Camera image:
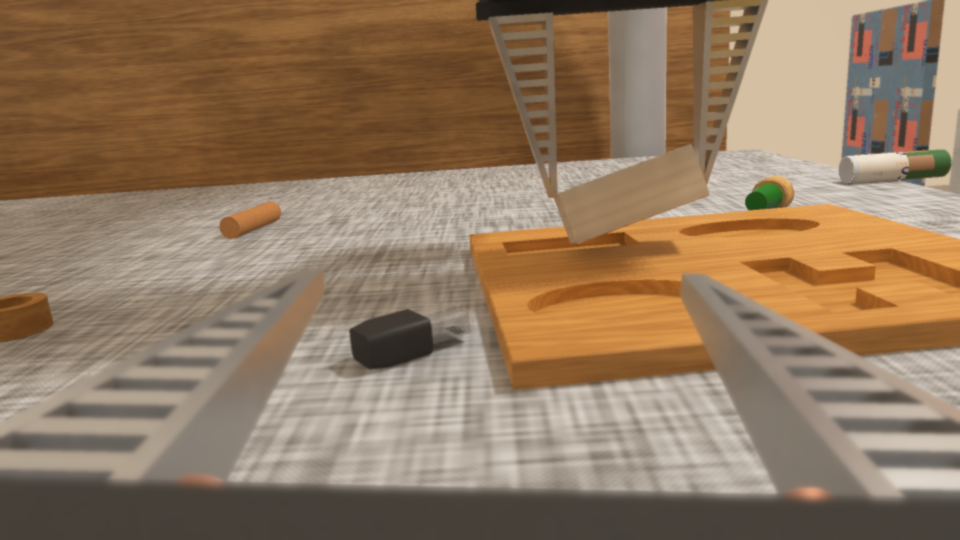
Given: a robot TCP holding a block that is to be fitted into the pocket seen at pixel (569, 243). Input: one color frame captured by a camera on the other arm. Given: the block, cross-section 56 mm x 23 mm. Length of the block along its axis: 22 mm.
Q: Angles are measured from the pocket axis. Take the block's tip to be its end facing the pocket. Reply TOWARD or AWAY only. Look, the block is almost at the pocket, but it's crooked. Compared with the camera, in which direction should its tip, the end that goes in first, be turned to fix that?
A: AWAY
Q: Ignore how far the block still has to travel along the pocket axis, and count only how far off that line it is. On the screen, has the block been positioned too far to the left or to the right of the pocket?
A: It has been positioned too far to the right.
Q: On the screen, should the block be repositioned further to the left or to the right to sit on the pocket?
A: It should be repositioned further to the left.
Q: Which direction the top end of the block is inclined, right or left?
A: It is inclined to the left.
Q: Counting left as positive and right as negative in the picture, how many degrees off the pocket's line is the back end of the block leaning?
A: 18.6°
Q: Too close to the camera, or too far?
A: Too close.
